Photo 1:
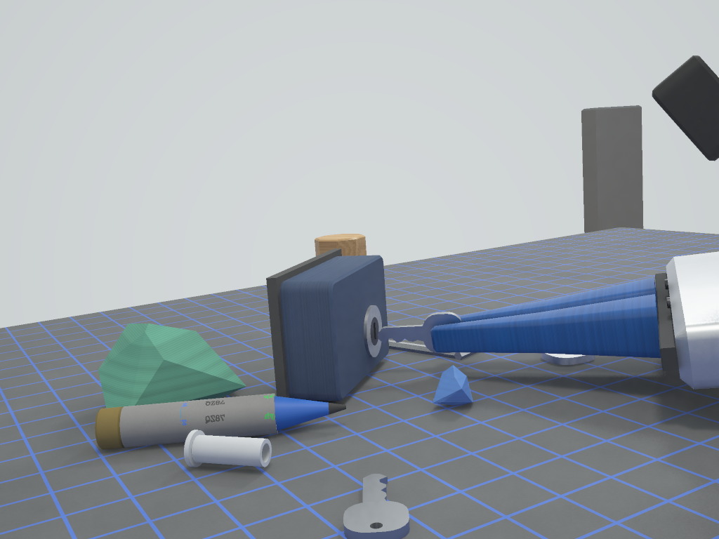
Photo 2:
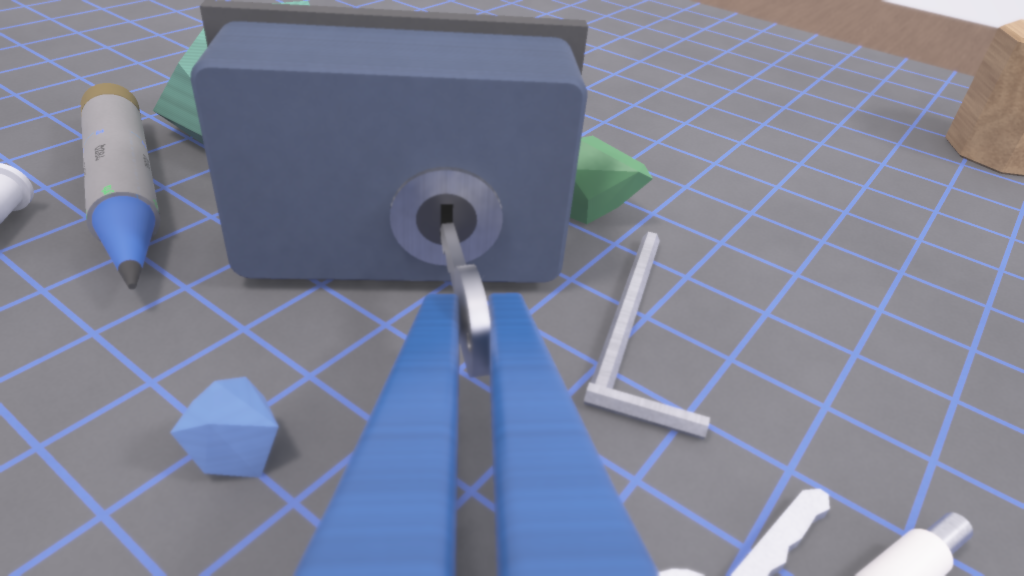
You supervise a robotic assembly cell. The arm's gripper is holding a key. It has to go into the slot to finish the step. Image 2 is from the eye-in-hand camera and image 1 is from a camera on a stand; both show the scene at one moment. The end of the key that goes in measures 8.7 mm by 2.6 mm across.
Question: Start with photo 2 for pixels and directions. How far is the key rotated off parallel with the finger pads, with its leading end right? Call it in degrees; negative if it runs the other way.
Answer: -10

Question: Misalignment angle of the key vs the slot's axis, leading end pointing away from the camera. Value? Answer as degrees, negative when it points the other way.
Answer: 1

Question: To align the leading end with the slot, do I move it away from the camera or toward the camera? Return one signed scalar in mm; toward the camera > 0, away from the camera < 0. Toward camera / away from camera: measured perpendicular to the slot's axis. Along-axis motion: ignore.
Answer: 2

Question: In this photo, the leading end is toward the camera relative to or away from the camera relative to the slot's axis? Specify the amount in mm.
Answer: Away, 2 mm

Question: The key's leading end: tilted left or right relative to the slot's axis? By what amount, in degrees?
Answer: Left, 9 degrees

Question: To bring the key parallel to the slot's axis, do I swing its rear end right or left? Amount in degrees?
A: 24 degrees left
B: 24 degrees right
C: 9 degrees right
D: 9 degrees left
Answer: D

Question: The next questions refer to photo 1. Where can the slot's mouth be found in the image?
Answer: (374, 331)

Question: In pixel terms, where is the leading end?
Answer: (378, 335)

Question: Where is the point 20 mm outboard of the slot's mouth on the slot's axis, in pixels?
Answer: (412, 331)

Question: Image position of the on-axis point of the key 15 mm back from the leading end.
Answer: (407, 334)

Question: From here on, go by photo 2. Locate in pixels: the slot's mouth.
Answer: (446, 220)

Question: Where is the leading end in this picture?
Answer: (446, 232)

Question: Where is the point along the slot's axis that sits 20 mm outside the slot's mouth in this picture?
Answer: (446, 269)

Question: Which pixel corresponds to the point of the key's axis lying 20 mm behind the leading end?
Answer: (460, 281)

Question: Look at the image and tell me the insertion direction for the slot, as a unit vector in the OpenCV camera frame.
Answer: [-0.07, -0.62, 0.78]

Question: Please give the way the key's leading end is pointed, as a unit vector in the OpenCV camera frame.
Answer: [-0.23, -0.60, 0.77]

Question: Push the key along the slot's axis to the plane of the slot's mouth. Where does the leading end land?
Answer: (446, 228)

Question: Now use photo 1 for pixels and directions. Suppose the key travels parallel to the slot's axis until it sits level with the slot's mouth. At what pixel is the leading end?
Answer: (375, 335)

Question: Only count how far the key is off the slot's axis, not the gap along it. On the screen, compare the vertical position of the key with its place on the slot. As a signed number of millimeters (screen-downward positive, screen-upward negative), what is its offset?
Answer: +2 mm
